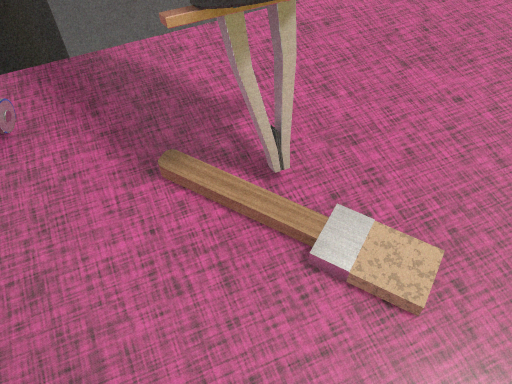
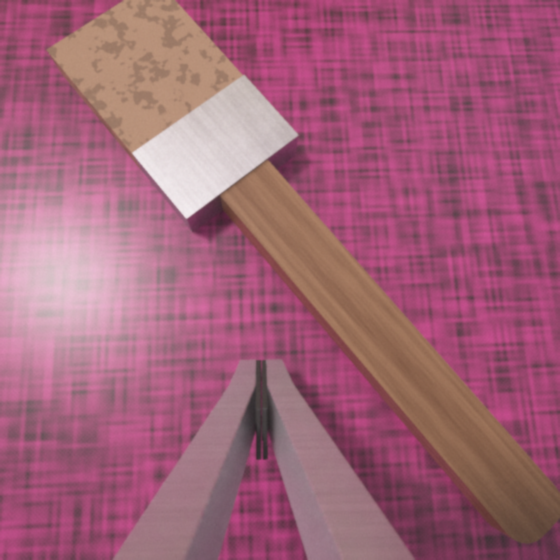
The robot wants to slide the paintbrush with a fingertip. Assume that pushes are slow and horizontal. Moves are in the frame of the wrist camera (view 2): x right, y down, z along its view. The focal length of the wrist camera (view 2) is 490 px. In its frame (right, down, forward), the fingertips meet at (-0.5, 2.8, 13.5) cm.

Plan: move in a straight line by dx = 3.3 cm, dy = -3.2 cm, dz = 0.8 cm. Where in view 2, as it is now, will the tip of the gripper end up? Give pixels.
(375, 264)

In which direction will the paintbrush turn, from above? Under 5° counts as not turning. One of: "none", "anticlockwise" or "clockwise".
anticlockwise
